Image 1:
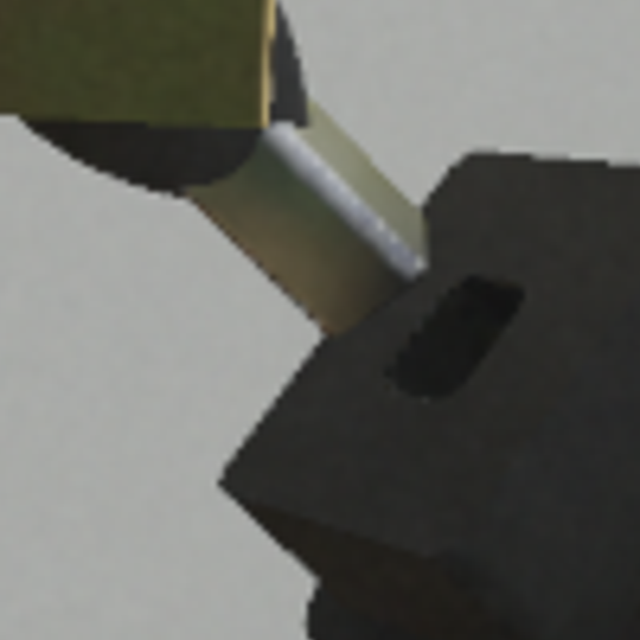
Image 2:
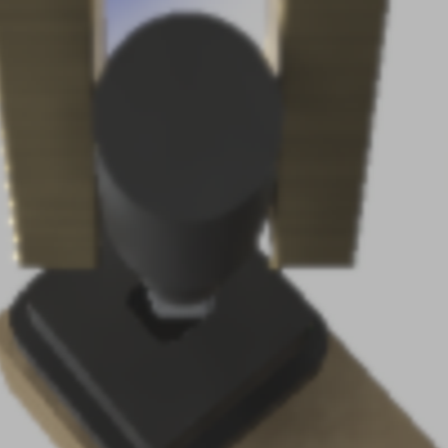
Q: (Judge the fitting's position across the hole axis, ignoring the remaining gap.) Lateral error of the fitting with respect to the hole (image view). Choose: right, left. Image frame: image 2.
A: Right
